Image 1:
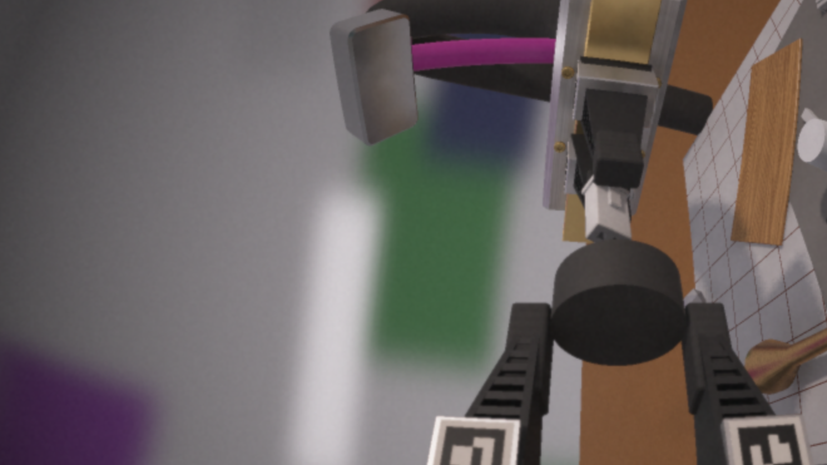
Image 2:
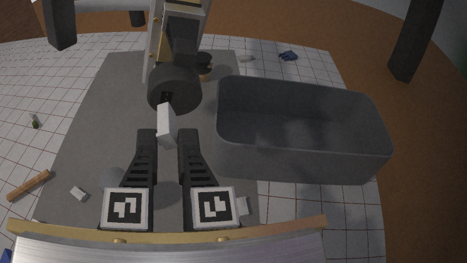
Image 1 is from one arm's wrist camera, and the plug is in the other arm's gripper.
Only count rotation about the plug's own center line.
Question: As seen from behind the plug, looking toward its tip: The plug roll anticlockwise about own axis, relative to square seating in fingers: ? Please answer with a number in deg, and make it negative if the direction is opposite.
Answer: +24
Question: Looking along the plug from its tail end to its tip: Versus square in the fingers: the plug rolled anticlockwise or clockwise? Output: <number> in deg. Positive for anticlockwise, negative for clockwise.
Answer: +24
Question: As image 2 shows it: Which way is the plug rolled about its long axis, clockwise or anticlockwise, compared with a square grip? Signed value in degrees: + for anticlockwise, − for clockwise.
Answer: +24
